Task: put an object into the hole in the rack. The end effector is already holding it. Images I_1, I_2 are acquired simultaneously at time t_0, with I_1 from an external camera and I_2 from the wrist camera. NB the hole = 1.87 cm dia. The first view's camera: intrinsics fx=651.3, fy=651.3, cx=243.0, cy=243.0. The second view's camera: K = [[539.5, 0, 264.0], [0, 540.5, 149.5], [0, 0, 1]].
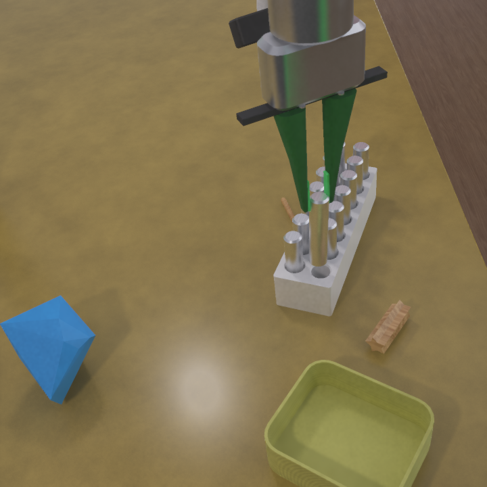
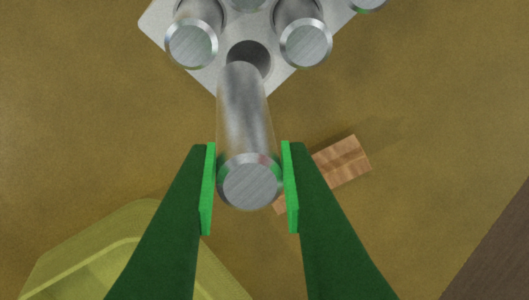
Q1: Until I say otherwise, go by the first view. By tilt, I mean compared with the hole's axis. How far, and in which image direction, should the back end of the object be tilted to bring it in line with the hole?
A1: 2° to the left
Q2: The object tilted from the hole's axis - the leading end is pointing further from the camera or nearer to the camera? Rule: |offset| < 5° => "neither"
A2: neither
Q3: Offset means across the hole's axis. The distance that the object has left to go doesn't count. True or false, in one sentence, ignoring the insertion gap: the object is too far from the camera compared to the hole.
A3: False, it is not too far from the camera.
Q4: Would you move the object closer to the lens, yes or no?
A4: No
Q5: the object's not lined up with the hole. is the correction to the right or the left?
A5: to the right
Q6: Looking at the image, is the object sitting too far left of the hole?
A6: Yes
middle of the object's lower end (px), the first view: (318, 261)
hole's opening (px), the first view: (320, 270)
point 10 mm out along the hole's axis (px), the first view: (320, 263)
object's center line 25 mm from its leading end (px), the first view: (318, 242)
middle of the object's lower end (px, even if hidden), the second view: (239, 81)
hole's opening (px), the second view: (248, 63)
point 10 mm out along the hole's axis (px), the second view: (248, 71)
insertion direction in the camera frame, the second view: [-0.03, -0.46, 0.89]
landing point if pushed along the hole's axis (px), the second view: (239, 68)
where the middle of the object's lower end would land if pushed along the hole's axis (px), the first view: (318, 273)
